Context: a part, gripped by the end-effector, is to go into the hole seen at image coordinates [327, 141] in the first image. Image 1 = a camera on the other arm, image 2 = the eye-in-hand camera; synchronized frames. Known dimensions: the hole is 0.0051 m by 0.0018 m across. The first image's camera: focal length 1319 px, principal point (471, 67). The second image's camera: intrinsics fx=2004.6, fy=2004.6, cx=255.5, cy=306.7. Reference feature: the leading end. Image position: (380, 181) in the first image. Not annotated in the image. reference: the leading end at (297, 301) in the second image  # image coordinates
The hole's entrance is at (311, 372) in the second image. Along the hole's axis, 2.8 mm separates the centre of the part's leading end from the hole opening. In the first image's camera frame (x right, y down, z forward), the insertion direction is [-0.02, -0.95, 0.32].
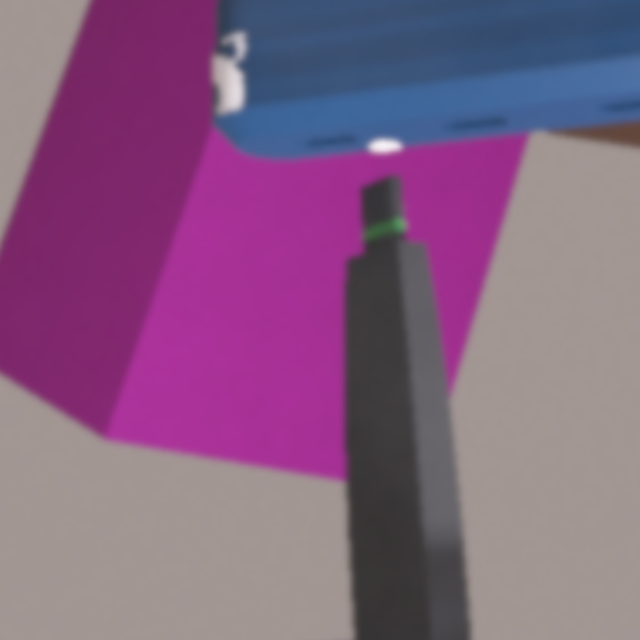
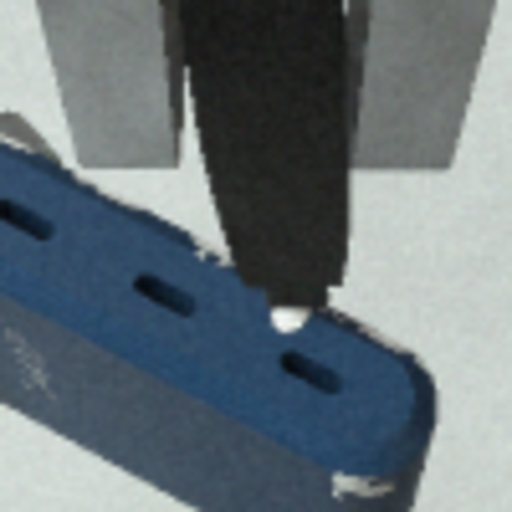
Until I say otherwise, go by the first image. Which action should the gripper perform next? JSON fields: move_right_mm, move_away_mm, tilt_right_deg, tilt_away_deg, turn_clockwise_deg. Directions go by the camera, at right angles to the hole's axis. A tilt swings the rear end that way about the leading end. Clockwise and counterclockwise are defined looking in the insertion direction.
{"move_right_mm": -4.1, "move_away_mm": -1.8, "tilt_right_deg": -4, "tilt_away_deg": 2, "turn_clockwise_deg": 29}
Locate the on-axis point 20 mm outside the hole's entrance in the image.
(324, 405)
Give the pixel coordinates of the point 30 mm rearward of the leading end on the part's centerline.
(408, 588)
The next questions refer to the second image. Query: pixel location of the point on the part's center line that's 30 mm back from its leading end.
(272, 98)
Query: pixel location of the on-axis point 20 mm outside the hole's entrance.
(319, 267)
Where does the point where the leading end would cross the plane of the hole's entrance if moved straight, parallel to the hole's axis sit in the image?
(296, 315)
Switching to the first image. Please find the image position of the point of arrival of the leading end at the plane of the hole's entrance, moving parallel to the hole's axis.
(379, 147)
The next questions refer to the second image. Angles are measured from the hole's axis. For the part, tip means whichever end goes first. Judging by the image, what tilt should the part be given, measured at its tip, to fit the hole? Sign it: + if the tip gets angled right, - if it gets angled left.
-4°
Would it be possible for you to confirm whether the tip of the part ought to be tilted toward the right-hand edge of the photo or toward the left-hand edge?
It ought to be tilted toward the left-hand edge.
